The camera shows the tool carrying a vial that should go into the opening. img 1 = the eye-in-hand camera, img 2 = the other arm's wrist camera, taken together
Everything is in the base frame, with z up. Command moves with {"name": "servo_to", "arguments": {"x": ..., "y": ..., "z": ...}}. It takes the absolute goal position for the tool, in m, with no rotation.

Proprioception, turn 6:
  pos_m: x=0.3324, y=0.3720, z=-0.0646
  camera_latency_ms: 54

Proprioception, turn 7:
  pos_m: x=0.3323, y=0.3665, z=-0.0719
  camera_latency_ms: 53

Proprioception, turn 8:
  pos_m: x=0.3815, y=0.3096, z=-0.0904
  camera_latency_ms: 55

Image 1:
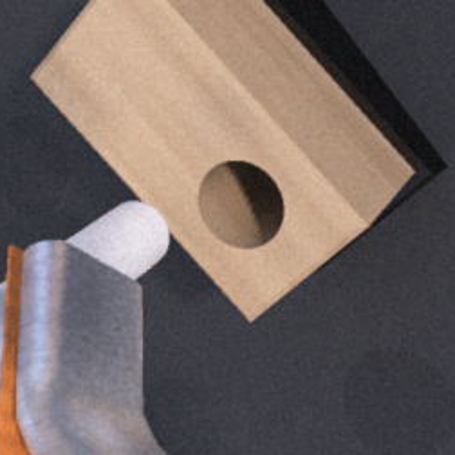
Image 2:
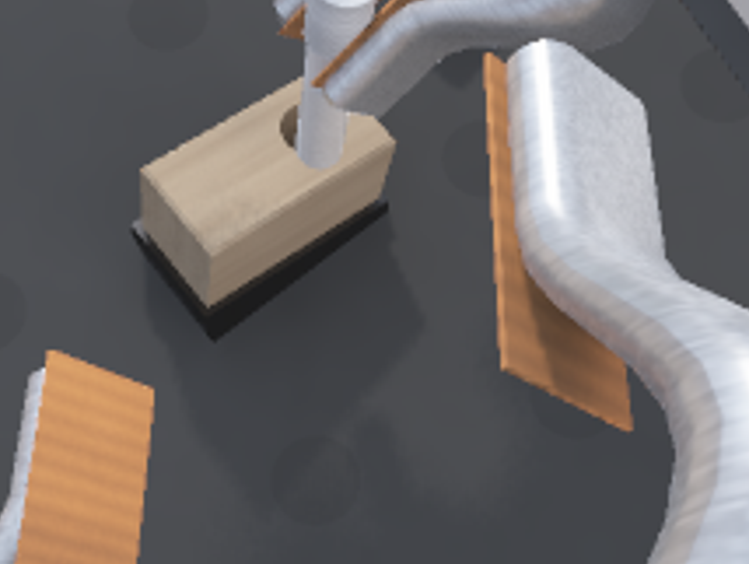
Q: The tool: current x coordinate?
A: 0.3815
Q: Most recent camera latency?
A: 55 ms
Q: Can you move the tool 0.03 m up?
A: {"name": "servo_to", "arguments": {"x": 0.3815, "y": 0.3096, "z": -0.0604}}
